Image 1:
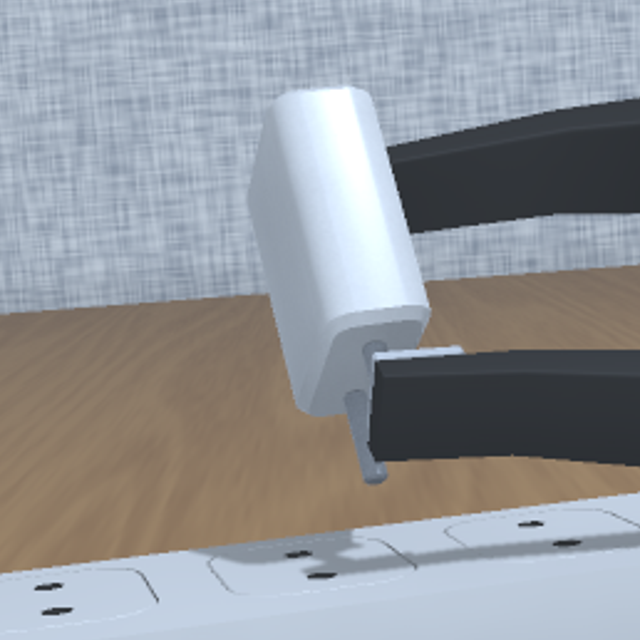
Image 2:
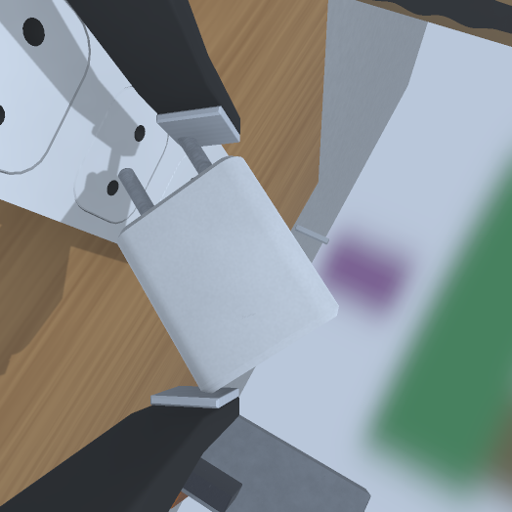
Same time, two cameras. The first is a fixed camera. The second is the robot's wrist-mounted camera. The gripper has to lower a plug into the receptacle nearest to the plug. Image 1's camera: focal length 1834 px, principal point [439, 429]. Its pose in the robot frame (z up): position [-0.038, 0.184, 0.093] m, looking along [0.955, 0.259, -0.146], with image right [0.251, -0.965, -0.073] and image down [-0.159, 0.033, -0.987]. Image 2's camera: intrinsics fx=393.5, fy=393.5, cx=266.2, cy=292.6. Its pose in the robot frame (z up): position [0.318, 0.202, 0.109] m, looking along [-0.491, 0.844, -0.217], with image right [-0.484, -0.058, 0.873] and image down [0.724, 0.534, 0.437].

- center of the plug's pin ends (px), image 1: [386, 459]
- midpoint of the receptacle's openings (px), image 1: [309, 564]
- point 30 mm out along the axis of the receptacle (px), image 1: [294, 389]
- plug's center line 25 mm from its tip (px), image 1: [352, 328]
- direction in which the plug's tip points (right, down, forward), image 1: [0.25, 0.90, -0.36]
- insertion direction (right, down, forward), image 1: [0.07, 0.99, 0.15]
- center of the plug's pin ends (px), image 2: [152, 151]
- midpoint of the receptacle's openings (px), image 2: [126, 160]
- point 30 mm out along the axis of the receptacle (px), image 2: [206, 197]
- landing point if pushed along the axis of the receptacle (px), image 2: [103, 129]
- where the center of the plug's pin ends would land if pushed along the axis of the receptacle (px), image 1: [394, 557]

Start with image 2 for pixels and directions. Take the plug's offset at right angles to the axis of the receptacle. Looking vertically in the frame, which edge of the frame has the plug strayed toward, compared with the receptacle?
The top edge

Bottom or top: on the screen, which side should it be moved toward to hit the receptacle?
bottom

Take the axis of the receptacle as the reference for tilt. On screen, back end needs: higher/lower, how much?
Higher, 31°

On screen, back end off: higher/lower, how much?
Lower, 31°

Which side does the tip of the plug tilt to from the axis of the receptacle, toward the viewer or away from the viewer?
away

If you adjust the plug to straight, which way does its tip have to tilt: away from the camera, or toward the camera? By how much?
Toward the camera, 3 degrees

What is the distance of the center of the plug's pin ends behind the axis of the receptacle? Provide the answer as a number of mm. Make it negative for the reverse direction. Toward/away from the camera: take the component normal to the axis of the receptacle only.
-13.4

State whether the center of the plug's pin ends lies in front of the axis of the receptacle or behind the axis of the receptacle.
in front

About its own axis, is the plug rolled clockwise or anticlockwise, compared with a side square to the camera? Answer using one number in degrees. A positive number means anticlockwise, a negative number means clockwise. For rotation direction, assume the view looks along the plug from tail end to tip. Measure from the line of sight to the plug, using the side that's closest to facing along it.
11

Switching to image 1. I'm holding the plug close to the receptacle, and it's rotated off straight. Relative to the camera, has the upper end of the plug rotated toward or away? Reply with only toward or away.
away

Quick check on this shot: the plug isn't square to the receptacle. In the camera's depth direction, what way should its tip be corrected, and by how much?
Away from the camera, 30°
